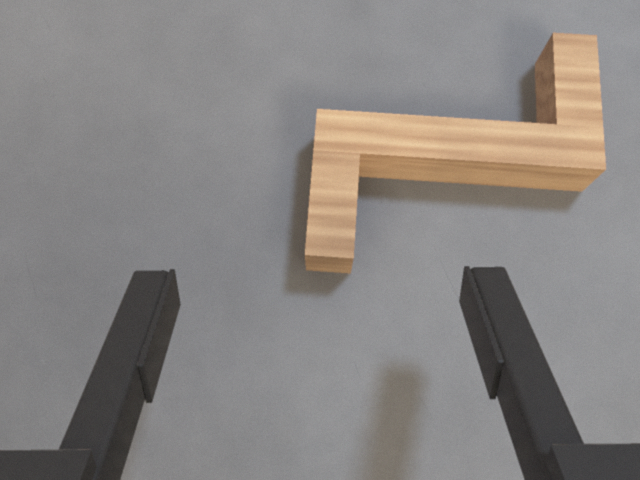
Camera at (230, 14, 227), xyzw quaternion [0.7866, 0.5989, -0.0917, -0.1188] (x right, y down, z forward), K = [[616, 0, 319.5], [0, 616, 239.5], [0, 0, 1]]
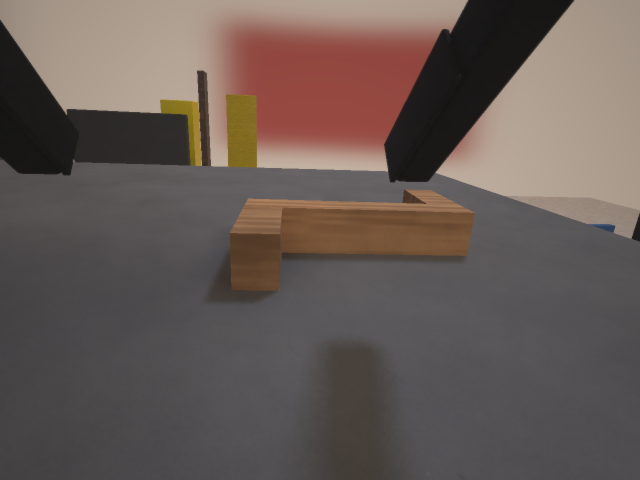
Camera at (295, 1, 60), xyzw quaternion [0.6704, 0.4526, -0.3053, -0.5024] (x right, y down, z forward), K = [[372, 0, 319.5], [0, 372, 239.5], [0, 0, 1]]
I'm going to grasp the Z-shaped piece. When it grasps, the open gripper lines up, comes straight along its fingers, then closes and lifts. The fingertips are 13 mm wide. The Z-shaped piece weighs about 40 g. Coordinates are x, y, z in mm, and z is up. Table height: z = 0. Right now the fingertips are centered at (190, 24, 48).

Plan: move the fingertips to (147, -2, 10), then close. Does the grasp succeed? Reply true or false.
false

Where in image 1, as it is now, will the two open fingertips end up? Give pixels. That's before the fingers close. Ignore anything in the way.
(109, 219) and (334, 217)

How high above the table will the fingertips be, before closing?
10 mm
